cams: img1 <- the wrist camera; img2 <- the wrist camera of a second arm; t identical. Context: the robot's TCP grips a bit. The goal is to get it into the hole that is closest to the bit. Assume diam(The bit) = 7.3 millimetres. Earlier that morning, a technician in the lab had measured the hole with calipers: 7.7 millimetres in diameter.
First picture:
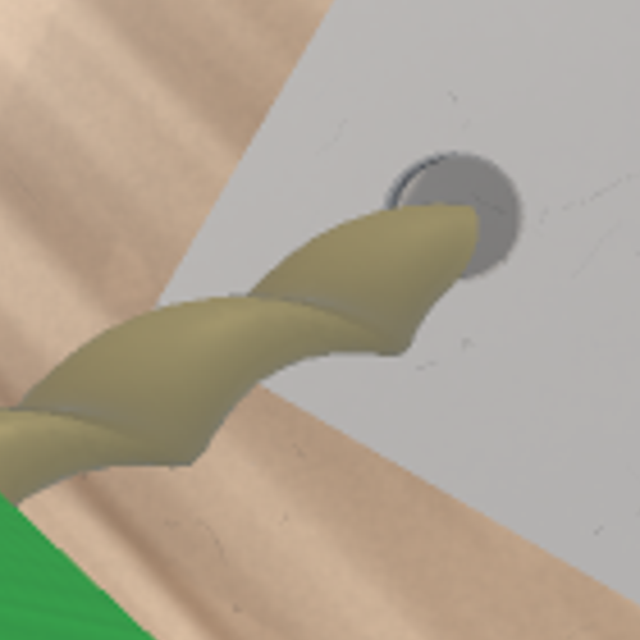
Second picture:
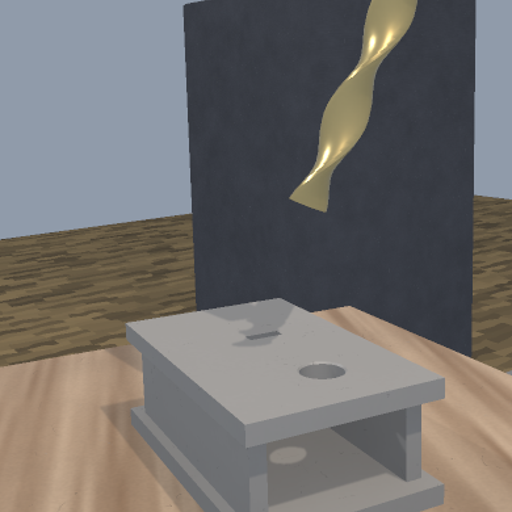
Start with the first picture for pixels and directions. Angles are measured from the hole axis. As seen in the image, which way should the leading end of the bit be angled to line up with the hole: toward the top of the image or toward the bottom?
bottom
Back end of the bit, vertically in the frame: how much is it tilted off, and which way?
13°, down
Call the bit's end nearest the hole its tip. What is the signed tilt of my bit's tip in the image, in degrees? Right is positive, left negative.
20°
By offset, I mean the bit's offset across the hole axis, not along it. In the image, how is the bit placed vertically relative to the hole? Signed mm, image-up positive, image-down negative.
-1.5 mm
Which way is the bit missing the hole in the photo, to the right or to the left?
It's missing it to the right.
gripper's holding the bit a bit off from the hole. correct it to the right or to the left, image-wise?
to the left
